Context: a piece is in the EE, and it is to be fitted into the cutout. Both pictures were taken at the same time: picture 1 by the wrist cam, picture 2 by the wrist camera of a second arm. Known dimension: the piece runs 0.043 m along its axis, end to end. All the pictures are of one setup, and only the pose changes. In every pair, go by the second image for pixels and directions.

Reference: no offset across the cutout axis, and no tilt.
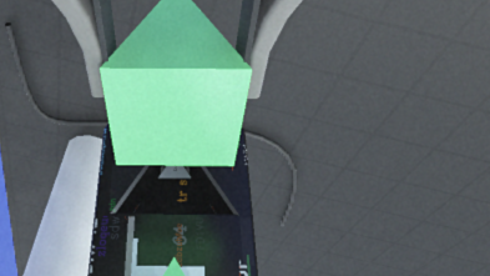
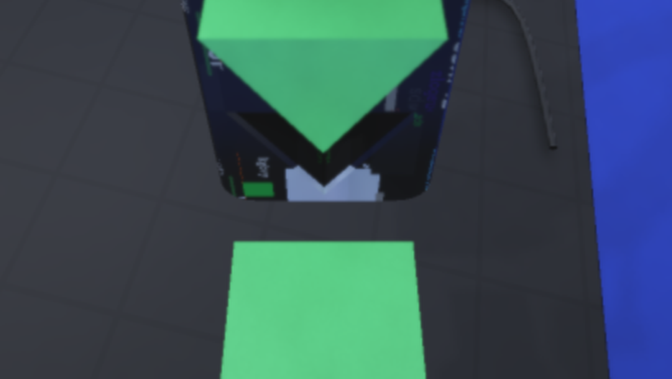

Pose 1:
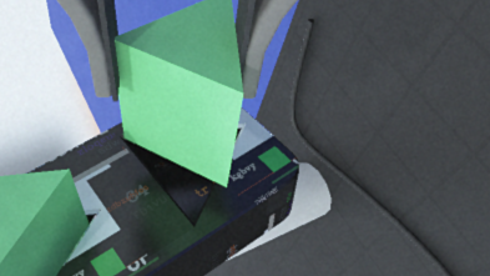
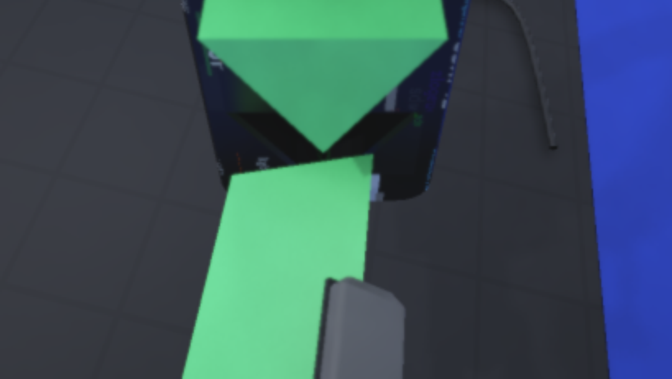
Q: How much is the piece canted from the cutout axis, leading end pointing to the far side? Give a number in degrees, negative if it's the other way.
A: 0
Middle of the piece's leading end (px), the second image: (319, 188)

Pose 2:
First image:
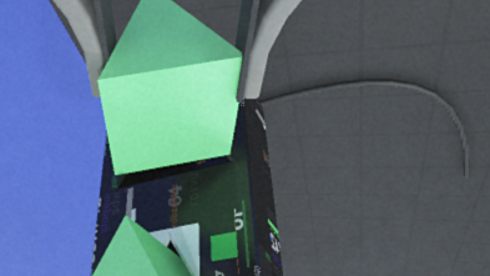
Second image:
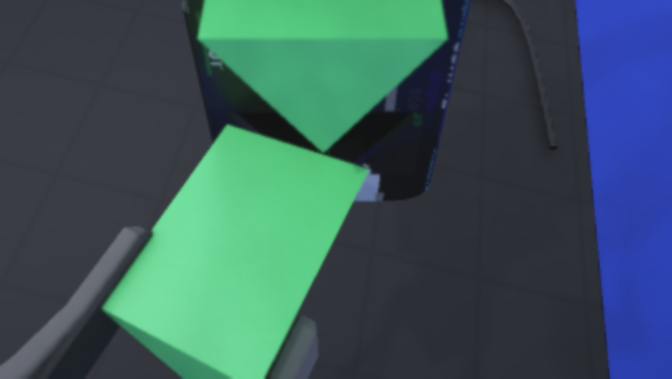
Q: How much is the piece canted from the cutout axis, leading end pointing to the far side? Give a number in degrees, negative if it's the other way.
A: 0
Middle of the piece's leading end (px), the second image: (304, 174)

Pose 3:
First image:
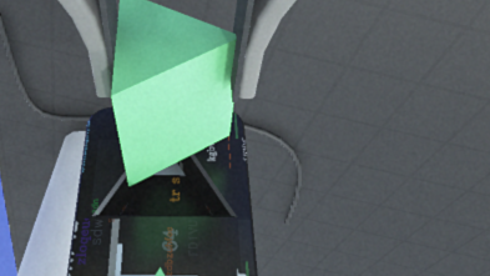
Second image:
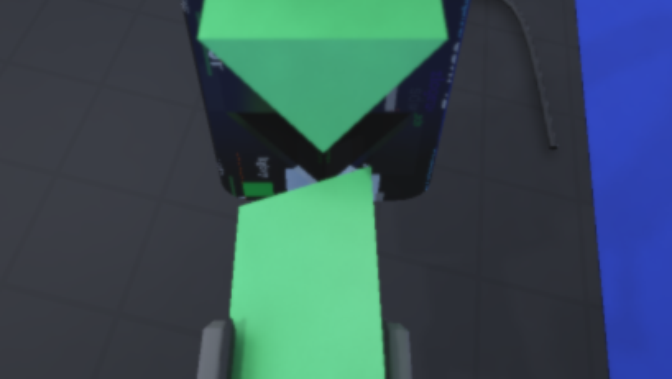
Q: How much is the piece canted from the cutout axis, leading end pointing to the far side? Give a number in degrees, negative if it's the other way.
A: 0
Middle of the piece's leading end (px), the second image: (325, 205)

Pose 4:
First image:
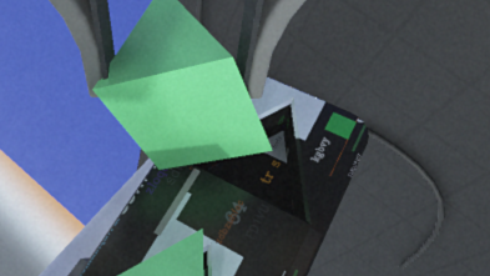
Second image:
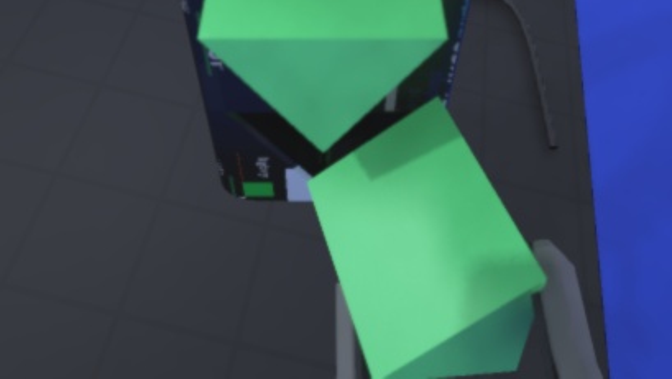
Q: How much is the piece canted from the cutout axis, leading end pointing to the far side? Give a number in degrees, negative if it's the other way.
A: 7
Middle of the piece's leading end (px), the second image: (391, 158)

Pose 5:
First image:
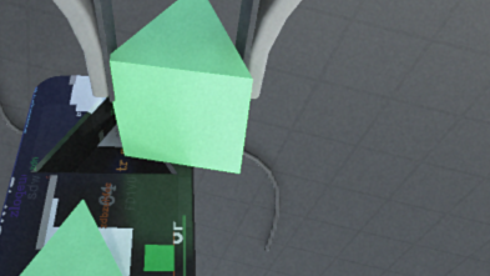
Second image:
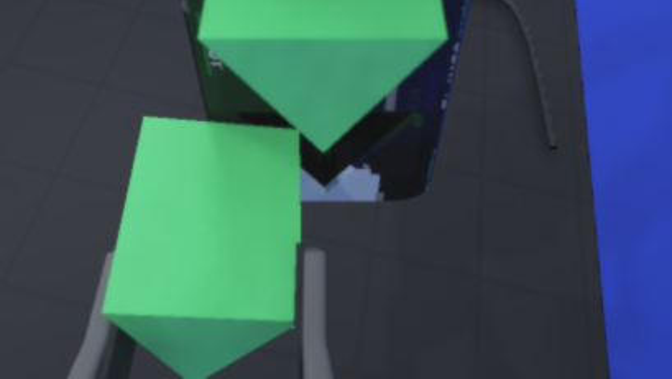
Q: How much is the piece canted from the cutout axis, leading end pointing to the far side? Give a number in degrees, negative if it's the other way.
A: 6
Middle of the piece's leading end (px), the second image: (218, 150)
